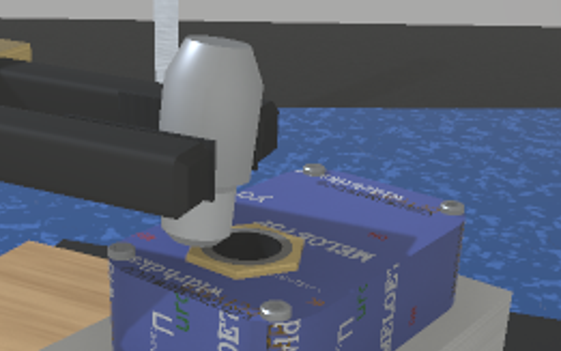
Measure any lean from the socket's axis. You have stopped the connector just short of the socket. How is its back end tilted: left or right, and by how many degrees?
Right, 6.7°
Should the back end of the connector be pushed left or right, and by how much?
Left, 6.7°
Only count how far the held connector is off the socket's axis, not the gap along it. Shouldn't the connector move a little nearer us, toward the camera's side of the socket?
No
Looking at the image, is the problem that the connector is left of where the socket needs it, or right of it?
It's left of it.
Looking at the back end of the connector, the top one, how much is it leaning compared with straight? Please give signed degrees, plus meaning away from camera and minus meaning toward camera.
+3.8°
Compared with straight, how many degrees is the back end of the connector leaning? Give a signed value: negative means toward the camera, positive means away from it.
+3.8°
